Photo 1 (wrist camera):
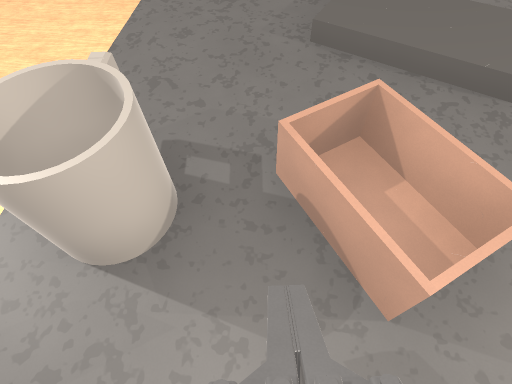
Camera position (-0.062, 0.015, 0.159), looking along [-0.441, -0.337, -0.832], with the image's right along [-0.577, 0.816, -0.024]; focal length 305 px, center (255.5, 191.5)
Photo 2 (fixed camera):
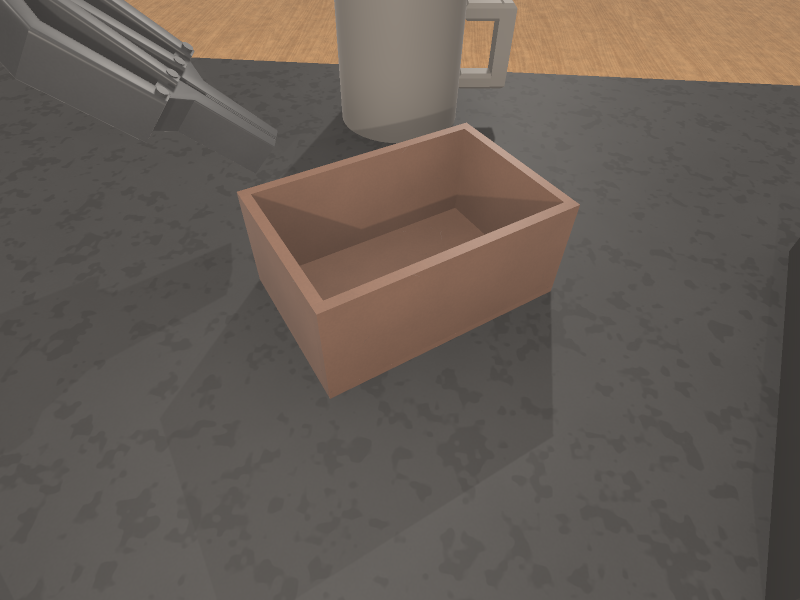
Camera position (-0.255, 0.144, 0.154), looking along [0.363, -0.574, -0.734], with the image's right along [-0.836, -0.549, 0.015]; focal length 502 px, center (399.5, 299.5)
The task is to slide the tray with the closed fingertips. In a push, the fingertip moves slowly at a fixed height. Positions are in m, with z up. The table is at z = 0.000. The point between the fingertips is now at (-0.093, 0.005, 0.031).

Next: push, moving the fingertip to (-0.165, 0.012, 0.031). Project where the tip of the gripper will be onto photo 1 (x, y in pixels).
(374, 190)

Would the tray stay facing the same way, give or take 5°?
Yes

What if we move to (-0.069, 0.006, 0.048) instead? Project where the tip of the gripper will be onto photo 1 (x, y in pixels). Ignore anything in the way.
(250, 354)

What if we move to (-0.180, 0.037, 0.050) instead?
(455, 169)

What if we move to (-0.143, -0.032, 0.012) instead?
(276, 197)

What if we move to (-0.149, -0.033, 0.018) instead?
(281, 184)
